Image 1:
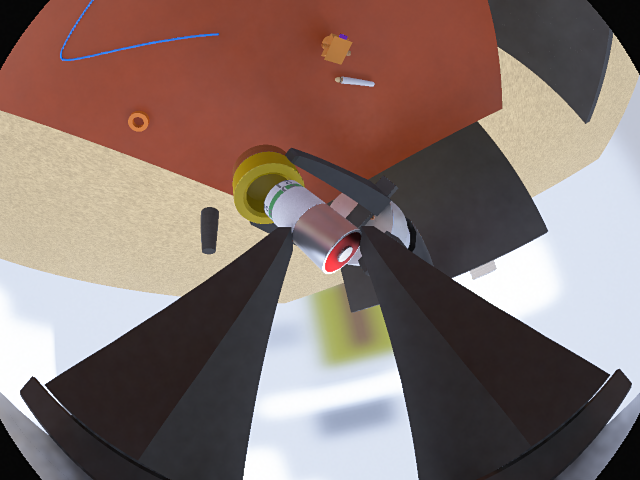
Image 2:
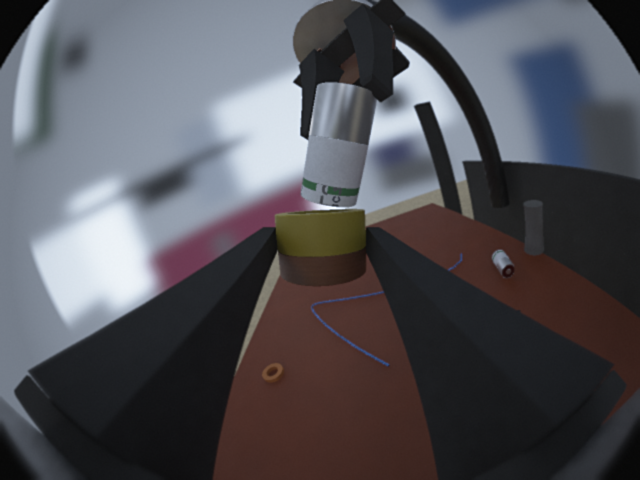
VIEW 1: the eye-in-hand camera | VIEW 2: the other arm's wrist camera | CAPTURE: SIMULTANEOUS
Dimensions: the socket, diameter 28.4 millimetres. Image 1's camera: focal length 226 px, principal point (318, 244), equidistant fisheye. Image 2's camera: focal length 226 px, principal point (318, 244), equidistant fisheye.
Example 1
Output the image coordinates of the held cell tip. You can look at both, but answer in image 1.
(283, 199)
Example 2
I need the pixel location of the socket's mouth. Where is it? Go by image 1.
(270, 196)
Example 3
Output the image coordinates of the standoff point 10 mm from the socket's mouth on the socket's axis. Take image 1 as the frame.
(273, 206)
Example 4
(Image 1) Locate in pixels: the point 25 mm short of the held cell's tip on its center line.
(310, 223)
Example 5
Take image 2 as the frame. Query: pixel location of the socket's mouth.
(319, 211)
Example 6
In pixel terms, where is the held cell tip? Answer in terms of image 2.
(328, 198)
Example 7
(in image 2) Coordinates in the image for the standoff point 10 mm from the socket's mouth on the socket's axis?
(318, 190)
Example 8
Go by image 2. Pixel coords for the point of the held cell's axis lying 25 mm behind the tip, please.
(338, 144)
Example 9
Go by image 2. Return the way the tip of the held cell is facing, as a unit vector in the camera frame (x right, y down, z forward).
[-0.15, 0.88, 0.46]
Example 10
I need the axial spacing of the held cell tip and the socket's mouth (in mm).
6
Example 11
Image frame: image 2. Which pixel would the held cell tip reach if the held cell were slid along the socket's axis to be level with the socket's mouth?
(329, 211)
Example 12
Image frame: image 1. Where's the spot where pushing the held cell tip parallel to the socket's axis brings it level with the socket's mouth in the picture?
(281, 194)
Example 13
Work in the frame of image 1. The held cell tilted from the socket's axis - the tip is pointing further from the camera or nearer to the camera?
nearer
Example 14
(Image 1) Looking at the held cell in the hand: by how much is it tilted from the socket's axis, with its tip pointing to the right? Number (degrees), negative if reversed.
-20
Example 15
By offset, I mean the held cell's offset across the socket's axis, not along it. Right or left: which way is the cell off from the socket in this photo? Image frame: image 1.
It's off to the right.
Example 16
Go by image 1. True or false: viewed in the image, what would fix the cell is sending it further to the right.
False
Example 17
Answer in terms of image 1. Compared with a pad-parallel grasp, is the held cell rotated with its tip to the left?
yes
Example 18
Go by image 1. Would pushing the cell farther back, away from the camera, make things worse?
Yes
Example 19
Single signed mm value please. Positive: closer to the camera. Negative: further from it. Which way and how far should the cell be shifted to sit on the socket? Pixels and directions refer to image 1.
1
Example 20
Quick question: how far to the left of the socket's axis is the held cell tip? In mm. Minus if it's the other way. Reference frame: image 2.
-4
